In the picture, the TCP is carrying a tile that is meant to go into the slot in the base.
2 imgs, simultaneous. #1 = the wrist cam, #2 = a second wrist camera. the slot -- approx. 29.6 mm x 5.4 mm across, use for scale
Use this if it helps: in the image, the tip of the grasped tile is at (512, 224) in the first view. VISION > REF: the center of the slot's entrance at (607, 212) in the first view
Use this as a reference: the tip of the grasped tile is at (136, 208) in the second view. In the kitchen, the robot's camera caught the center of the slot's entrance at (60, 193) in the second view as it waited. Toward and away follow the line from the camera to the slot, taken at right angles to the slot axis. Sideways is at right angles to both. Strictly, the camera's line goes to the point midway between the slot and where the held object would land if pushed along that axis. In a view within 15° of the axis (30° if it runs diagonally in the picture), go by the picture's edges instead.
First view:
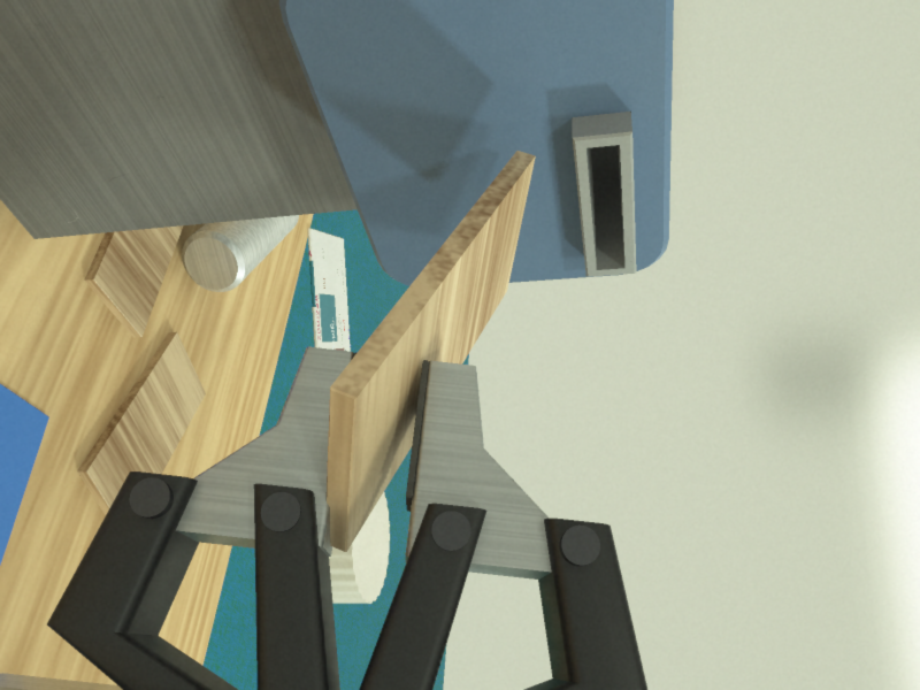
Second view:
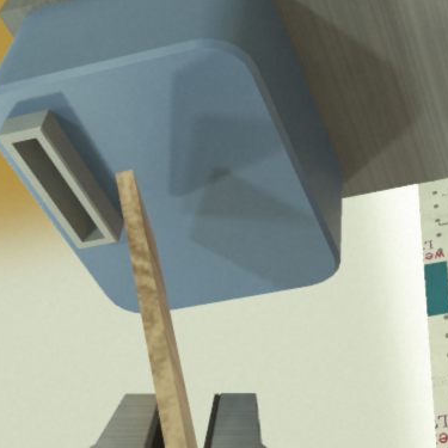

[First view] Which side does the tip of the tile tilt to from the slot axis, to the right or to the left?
Right
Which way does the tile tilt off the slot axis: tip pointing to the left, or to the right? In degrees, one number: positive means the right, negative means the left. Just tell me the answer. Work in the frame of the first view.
+16
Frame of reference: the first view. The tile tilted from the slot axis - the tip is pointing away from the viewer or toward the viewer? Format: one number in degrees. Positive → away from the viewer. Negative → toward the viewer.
+17
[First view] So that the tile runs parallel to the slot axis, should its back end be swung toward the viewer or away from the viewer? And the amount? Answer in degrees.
17° away
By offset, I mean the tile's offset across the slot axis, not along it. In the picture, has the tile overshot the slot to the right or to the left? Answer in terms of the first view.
It has overshot to the left.
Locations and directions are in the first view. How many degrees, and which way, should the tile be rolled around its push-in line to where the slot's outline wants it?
15° counterclockwise.
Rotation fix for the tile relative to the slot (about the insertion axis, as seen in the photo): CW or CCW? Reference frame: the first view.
CCW
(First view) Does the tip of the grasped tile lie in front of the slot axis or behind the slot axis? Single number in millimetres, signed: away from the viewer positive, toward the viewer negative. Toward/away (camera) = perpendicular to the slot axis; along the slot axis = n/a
-2.3
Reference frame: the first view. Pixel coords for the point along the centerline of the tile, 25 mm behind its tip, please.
(459, 301)
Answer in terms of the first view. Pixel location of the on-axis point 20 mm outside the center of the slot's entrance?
(611, 300)
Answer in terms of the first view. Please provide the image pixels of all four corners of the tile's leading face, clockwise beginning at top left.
(517, 149), (535, 155), (507, 290), (491, 285)
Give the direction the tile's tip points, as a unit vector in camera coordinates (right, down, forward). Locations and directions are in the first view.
[0.36, -0.57, 0.74]
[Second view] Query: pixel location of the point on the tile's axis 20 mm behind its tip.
(154, 299)
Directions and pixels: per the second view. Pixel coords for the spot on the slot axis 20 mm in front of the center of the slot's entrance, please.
(30, 271)
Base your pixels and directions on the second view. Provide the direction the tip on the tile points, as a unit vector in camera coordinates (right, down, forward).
[-0.31, -0.75, 0.58]
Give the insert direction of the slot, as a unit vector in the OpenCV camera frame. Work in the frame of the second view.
[0.01, -0.62, 0.78]
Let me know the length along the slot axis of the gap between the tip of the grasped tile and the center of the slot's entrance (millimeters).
4.8
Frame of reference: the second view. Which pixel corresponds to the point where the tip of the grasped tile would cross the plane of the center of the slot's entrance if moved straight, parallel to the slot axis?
(141, 191)
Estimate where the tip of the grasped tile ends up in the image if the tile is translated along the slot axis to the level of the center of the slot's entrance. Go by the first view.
(513, 205)
